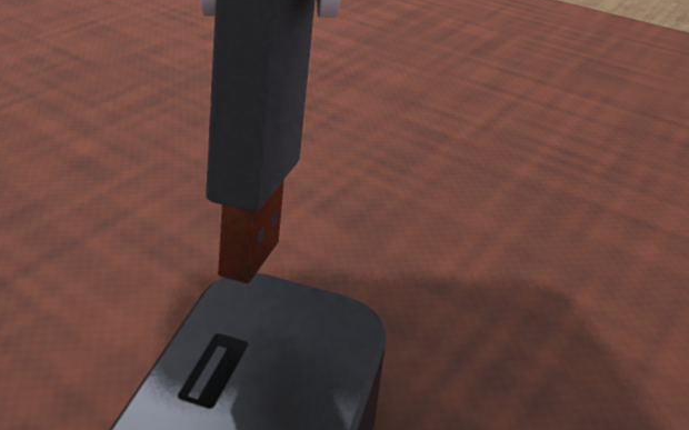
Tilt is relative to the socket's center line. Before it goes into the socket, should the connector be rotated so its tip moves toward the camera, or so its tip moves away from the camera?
It should be rotated so its tip moves away from the camera.
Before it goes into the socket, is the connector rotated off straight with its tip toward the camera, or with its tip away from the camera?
It's rotated with its tip toward the camera.
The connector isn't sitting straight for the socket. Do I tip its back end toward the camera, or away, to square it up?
Toward
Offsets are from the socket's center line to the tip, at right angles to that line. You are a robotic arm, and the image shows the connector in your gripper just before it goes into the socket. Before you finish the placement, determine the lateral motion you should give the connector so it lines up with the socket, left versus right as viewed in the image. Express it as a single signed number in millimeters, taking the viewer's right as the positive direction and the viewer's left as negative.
-5 mm
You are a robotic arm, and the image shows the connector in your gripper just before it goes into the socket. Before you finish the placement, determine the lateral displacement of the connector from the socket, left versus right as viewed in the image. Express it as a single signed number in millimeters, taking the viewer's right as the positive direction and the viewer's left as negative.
+5 mm
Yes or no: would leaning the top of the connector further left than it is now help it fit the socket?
yes
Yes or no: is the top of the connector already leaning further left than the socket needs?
no
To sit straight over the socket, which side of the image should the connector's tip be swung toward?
Right
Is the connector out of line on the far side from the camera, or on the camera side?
On the far side from the camera, 9 mm.
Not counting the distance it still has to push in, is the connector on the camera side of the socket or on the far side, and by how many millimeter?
On the far side, 9 mm.
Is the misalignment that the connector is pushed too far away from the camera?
Yes
